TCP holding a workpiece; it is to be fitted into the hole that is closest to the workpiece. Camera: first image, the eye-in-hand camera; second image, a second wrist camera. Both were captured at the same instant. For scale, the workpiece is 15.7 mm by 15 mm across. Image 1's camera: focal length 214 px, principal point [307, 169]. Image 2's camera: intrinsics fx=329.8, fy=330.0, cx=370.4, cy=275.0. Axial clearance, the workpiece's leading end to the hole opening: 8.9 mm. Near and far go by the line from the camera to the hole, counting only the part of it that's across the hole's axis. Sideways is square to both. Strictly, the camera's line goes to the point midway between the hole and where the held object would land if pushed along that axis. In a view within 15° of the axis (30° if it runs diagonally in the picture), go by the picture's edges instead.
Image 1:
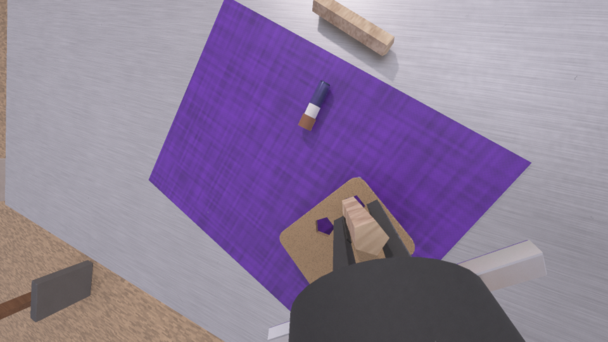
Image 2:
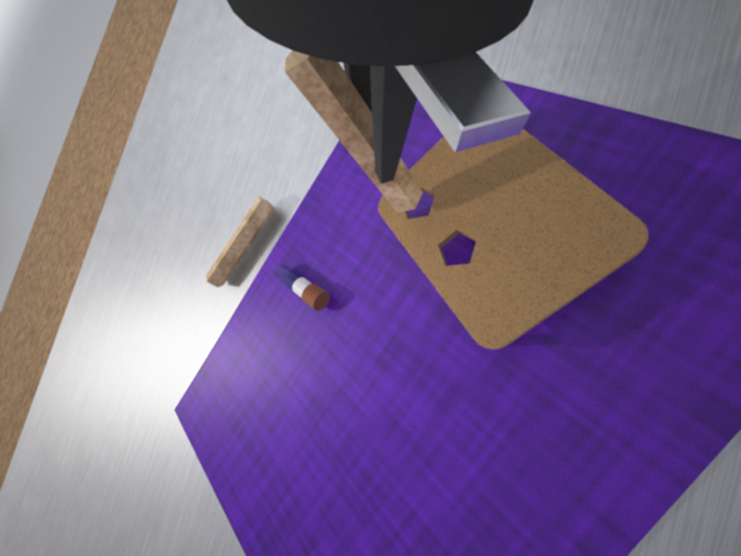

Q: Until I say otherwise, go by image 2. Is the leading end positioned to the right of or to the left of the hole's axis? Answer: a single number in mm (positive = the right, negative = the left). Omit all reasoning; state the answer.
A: -2.4

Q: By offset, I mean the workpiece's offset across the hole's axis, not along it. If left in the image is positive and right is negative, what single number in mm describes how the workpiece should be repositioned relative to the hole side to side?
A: -2.4 mm

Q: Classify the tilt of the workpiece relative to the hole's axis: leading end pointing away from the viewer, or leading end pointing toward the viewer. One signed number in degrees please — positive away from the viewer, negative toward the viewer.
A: -13

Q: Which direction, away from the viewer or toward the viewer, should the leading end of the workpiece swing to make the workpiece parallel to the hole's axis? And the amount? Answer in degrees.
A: Away, 13°
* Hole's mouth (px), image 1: [353, 205]
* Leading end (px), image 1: [350, 206]
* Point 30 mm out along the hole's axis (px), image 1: [348, 215]
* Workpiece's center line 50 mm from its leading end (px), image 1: [360, 221]
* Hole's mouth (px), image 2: [417, 203]
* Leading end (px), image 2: [407, 199]
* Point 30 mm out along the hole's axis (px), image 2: [392, 177]
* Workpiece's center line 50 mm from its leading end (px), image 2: [352, 122]
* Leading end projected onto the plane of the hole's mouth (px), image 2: [414, 206]
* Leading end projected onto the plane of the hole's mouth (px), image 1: [351, 203]

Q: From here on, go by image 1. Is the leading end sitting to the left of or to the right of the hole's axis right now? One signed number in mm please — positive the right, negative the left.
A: -2.2

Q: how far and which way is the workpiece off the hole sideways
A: 2.2 mm left
